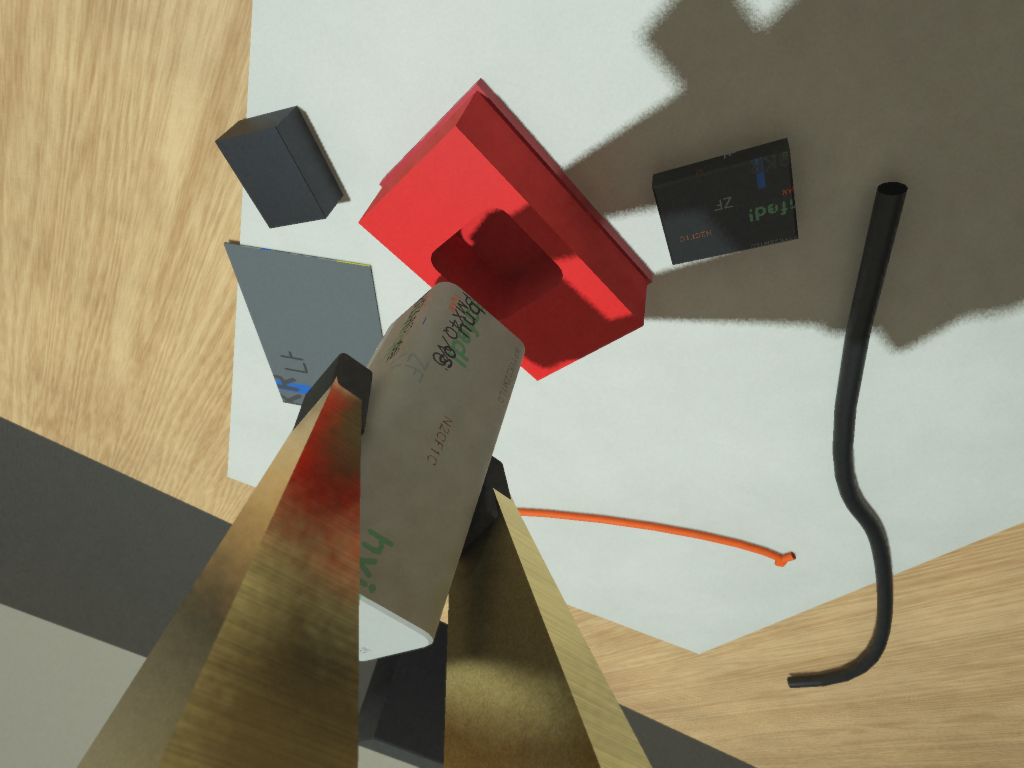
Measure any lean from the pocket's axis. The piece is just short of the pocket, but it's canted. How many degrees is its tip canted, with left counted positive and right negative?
-2°
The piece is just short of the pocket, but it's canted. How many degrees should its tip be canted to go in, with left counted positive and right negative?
+2°
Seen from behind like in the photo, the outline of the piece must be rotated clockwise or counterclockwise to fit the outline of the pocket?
clockwise
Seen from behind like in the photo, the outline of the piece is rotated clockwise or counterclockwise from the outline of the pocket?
counterclockwise
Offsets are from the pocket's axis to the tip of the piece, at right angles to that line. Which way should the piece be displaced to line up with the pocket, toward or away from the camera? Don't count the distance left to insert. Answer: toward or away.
toward
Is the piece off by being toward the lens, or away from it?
Away from the lens, 5.9 mm.
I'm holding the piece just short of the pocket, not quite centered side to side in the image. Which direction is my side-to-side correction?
Rightward.
